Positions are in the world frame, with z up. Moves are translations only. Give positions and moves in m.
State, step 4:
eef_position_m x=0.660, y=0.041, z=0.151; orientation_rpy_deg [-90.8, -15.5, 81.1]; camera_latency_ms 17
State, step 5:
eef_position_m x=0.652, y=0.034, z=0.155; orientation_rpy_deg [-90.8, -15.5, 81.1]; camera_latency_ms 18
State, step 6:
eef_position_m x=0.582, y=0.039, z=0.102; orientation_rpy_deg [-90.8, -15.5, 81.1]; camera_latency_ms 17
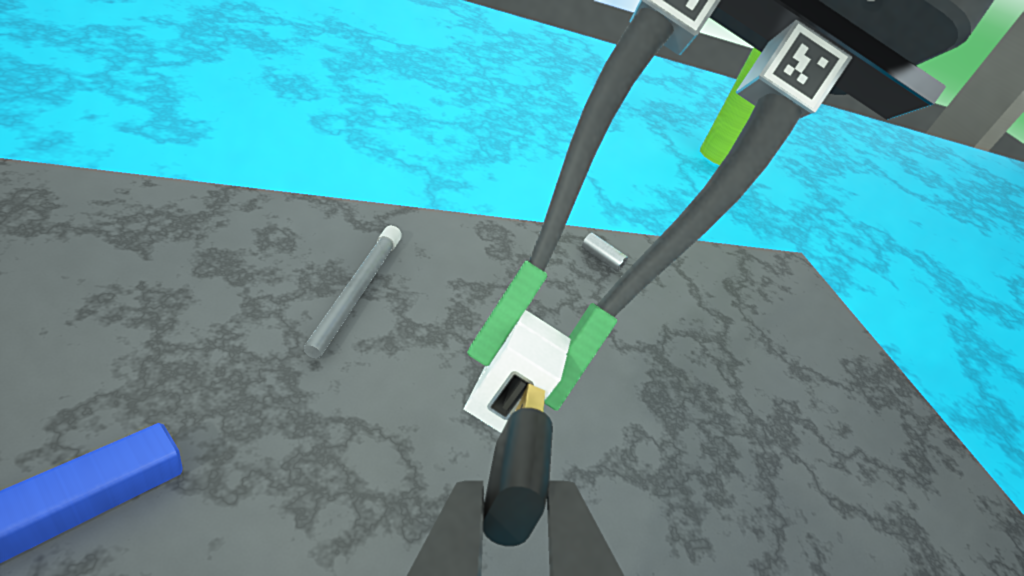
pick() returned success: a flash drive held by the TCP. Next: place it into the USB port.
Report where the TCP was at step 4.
x=0.660, y=0.041, z=0.151
